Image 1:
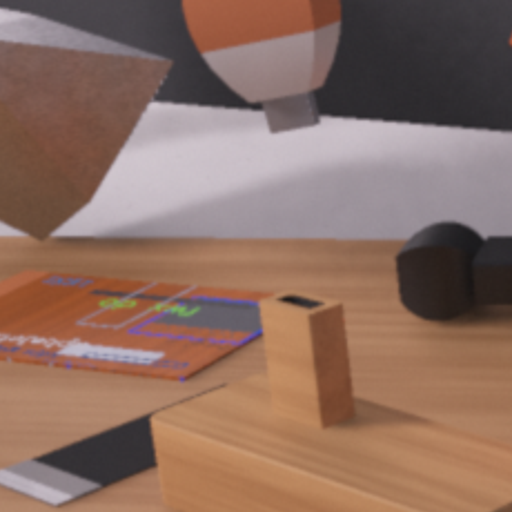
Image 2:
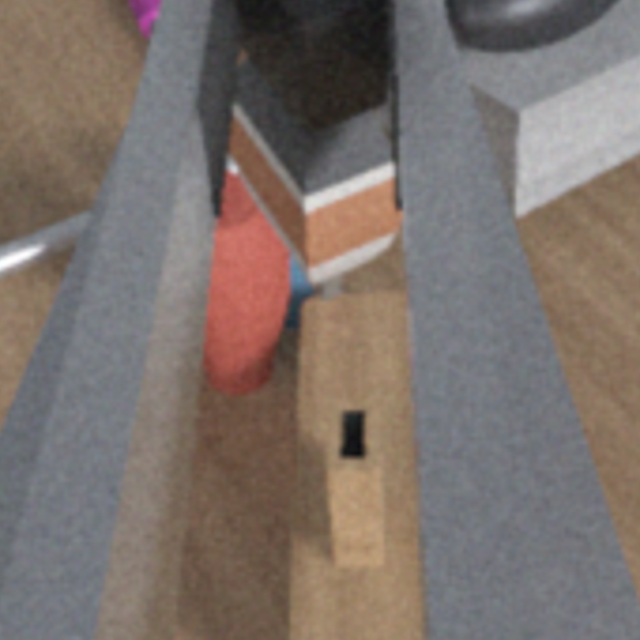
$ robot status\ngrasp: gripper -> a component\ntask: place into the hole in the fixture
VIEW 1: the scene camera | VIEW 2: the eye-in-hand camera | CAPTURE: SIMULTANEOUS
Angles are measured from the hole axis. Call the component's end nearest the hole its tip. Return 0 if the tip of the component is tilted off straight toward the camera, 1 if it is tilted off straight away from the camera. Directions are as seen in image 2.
1
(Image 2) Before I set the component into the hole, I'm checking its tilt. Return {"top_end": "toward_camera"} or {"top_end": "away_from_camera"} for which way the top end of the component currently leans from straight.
{"top_end": "toward_camera"}
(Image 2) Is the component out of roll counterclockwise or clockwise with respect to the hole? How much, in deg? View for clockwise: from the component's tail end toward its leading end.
29° counterclockwise
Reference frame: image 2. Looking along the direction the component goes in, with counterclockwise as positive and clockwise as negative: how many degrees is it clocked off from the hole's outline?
29°
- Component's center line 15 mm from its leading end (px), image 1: (272, 41)
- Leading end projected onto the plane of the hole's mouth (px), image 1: (315, 296)
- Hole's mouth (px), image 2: (352, 434)
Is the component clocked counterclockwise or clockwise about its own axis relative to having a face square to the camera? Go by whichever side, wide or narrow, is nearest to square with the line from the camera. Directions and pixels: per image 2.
Counterclockwise
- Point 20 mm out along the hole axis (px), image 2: (346, 331)
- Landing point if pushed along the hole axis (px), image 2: (329, 435)
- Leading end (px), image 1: (295, 128)
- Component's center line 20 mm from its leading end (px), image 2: (311, 171)
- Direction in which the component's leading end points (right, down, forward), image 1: [0.21, 0.94, 0.27]
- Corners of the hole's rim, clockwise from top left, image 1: (274, 299), (291, 293), (327, 303), (310, 309)
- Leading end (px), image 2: (316, 277)
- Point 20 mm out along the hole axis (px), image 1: (286, 190)
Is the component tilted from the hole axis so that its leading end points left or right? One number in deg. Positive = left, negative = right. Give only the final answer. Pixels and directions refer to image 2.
1
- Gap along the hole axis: 2.99 cm
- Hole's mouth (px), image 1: (300, 301)
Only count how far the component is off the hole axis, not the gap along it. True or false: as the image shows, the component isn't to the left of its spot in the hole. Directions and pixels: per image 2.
False
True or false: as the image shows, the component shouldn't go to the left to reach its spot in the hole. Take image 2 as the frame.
True
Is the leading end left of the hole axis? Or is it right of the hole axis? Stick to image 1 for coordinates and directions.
Right
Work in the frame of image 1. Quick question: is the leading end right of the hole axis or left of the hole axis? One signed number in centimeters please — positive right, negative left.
0.27
